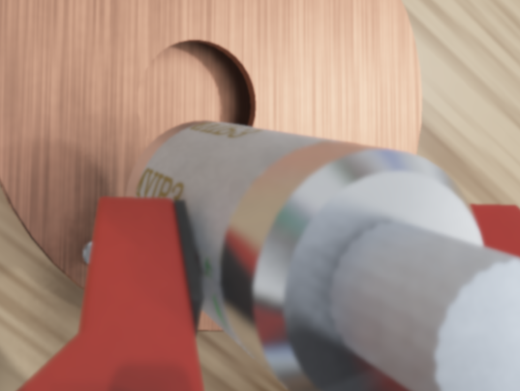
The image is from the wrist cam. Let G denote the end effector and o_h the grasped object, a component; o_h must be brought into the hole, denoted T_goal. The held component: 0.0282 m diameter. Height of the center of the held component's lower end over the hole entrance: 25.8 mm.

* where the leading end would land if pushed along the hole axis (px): [148, 185]
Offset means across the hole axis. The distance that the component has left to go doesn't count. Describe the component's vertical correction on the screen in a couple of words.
Move it up
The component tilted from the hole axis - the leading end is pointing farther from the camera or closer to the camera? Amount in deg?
0°
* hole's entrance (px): [198, 103]
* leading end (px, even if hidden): [196, 197]
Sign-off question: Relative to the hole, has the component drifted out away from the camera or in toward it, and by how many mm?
In toward the camera, 12.2 mm
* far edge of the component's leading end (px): [256, 196]
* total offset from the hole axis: 22.7 mm
